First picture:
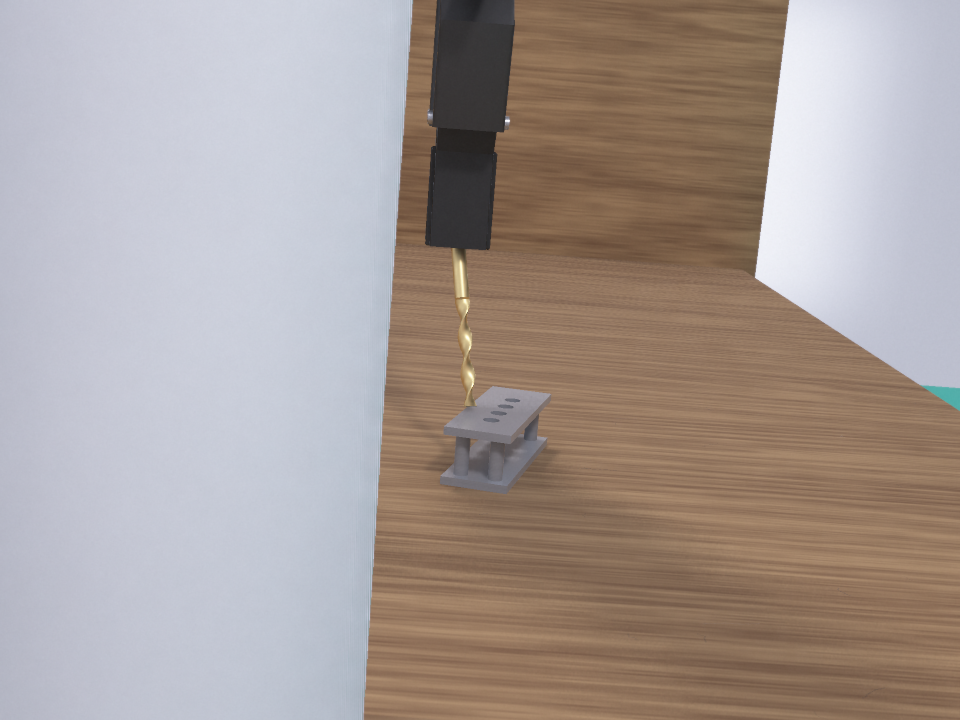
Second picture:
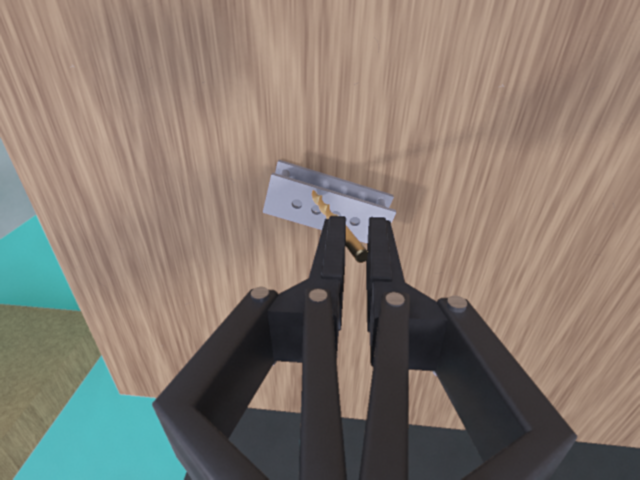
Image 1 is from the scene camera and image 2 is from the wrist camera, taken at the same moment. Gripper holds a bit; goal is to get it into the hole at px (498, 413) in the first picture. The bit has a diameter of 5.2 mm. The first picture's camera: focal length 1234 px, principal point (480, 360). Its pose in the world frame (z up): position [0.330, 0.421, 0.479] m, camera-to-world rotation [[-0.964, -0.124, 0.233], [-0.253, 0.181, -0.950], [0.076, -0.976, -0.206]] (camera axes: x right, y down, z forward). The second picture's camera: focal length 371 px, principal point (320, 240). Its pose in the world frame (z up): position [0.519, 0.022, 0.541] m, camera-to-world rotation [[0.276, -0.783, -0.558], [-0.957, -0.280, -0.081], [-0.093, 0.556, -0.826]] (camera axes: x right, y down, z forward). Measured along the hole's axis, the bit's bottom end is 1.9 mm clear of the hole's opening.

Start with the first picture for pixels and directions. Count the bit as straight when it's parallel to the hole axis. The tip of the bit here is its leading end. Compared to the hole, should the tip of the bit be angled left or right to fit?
Left.

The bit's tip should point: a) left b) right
a

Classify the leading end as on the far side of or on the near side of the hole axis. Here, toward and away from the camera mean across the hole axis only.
Near side

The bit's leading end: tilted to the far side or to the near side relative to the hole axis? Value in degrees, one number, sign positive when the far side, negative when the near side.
-20

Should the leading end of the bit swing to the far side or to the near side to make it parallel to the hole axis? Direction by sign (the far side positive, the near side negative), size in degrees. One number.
+20

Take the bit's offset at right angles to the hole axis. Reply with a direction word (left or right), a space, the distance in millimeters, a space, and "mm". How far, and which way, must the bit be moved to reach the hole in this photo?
right 10.1 mm

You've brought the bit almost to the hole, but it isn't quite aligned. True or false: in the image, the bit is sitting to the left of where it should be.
True
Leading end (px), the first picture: (470, 406)
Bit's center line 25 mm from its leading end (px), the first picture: (464, 335)
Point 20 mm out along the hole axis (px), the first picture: (503, 357)
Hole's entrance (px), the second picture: (316, 210)
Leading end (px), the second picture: (315, 194)
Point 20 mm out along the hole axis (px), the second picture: (312, 230)
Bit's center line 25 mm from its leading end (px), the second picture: (328, 211)
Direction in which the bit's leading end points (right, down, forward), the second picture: [-0.25, -0.42, 0.87]
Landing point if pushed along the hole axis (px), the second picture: (315, 192)
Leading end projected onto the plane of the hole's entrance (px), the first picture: (469, 411)

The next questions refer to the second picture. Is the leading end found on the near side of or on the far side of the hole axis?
Near side

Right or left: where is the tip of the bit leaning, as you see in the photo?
left

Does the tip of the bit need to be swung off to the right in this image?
Yes.

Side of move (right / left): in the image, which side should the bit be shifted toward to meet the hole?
Right

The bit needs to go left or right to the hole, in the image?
Right
